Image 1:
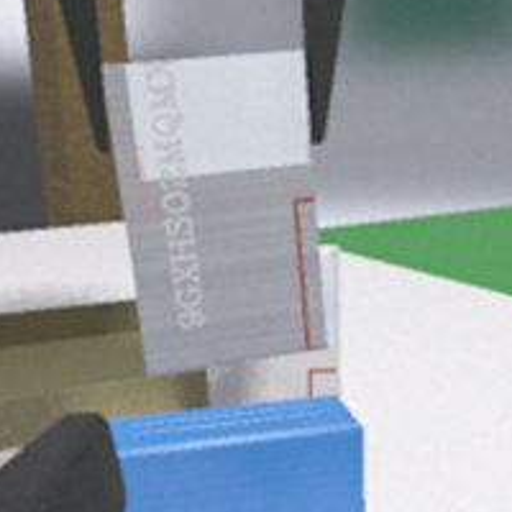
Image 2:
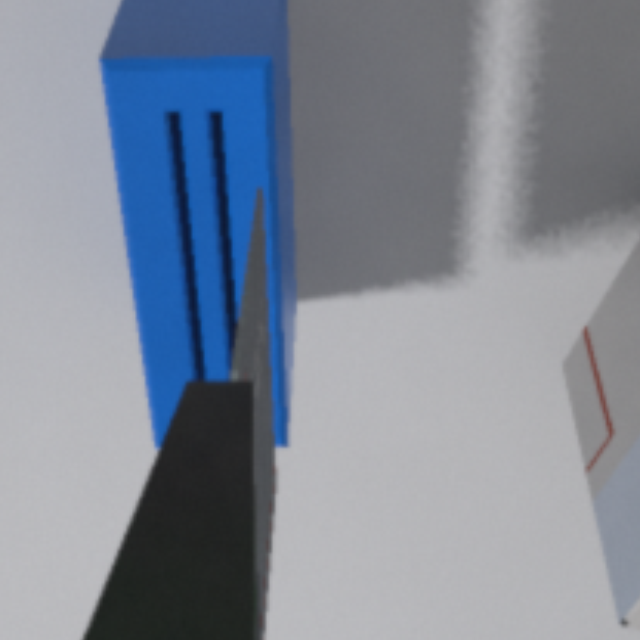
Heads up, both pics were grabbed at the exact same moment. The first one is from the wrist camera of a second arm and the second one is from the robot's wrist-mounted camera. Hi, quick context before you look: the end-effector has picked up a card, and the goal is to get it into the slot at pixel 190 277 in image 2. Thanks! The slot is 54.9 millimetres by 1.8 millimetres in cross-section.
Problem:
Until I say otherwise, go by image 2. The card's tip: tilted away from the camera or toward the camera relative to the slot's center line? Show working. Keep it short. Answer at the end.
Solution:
If it were straight, the card would be seen about 32° from end-on
It's seen about 28° from end-on
Its back end leans 32 - 28 = 4° toward the camera, so its tip points away from the camera
Answer: Away

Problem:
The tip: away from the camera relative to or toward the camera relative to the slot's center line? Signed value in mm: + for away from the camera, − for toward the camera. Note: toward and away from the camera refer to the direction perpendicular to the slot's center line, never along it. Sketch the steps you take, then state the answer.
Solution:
Image 2: tip at (268, 349), slot at (190, 277)
Image 1: tip at (239, 362), slot at (229, 424)
Let g be the gap along the axis, d the offset away from image 2's camera, and s the offset to the right in image 2
s ≈ 14.8 mm
In image 2 it looks 8.4 mm out along the axis: 0.49 g + 0.87 d - 0.06 s = 8.4
In image 1 it looks 18.2 mm out along the axis: 0.93 g - 0.02 d + 0.37 s = 18.2
Solving: g = 13.7 mm, d = 2.9 mm
Answer: 2.9

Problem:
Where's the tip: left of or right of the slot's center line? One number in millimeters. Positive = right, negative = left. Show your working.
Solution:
Tip at (268, 349), slot at (190, 277)
Gap along the axis ≈ 13.7 mm
Pushed straight in, it lands at (271, 307)
Its miss has a component of 84.4 px right
Scale that way ≈ 5.7 px/mm
Offset = 84.4 / 5.7 = 14.8 mm
Answer: 14.8
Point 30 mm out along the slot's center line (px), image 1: (224, 322)
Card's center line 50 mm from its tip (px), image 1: (220, 193)
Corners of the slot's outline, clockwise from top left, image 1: (133, 434), (320, 412), (322, 414), (133, 436)
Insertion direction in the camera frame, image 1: [0.02, 0.96, 0.29]
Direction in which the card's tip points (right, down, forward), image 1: [0.08, 0.95, 0.30]
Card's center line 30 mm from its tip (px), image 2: (258, 447)
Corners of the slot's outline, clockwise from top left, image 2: (168, 117), (179, 117), (208, 409), (199, 409)
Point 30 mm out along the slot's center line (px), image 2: (173, 374)
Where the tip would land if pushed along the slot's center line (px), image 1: (242, 405)
